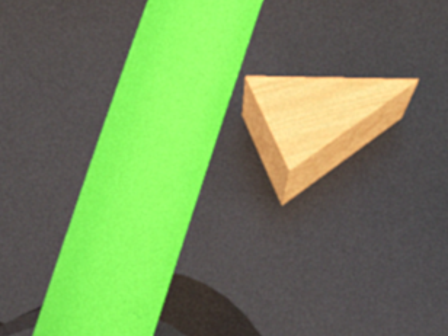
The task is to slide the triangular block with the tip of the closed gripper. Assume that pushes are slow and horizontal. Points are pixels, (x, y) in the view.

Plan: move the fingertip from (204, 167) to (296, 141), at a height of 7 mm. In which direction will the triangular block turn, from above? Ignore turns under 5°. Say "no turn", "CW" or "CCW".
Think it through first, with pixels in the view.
In the view, it goes mostly right.
The center of mass is at (314, 125). Projected to the push's height, it's at (311, 137).
The push's line passes through the center of mass.
Pushing right, through the center of mass, slides it with almost no turn.
Answer: no turn
